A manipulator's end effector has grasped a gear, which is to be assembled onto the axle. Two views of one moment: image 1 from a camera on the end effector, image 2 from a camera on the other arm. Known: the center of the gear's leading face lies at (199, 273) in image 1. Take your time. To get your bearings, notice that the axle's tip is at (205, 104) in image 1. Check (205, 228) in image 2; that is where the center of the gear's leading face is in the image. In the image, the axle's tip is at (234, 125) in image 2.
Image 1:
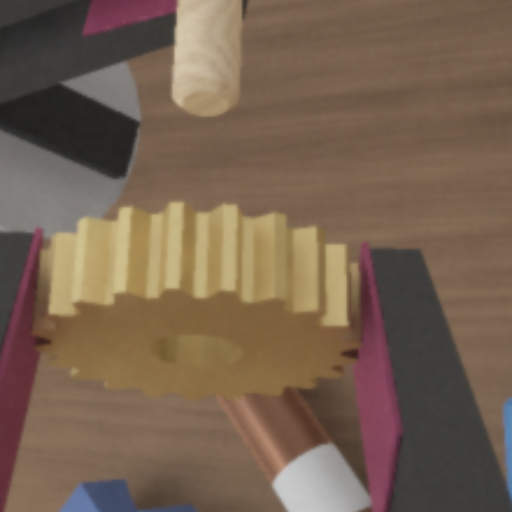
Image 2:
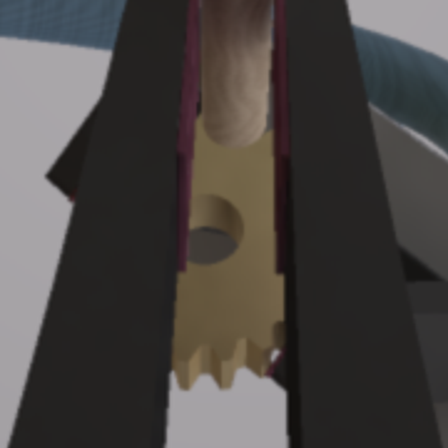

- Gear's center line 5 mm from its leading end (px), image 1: (197, 312)
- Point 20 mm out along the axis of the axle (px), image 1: (198, 249)
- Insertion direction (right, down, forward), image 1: [0.03, -0.89, 0.46]
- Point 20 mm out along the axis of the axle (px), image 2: (232, 201)
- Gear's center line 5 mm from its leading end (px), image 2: (205, 245)
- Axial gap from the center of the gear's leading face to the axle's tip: 21 mm
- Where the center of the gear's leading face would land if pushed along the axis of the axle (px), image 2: (204, 151)
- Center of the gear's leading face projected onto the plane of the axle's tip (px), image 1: (206, 126)
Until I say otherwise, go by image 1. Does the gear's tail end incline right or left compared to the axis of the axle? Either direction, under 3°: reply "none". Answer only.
none
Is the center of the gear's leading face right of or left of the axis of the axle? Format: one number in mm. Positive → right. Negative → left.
0
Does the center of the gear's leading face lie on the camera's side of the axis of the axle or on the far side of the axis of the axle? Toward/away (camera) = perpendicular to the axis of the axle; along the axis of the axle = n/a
Far side
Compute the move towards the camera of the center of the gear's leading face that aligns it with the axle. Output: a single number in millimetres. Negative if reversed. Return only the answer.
6
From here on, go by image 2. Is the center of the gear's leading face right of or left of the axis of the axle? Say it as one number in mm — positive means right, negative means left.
-4
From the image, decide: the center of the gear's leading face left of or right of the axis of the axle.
Left
